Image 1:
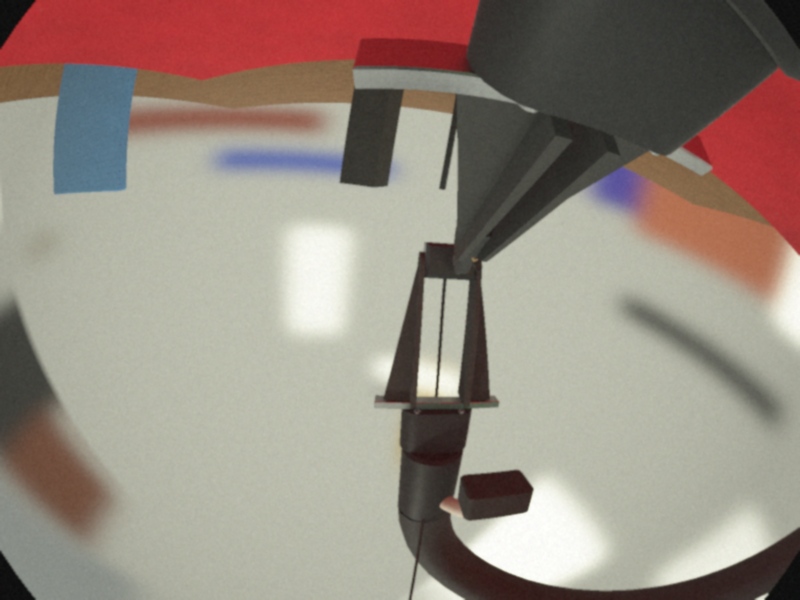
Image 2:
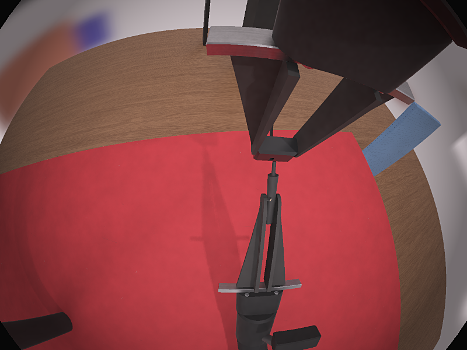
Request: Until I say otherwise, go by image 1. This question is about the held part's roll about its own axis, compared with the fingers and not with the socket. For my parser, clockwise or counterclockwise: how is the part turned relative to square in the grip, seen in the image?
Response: counterclockwise

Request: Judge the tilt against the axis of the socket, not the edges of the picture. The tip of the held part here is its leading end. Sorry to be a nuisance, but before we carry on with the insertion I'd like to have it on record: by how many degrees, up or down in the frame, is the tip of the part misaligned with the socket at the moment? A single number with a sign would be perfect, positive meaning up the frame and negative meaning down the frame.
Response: -27.8°

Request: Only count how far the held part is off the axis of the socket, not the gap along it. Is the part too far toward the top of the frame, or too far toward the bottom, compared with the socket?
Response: Too far toward the bottom

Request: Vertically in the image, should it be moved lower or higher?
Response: Higher

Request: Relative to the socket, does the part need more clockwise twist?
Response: Yes.

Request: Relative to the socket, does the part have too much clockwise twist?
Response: No.
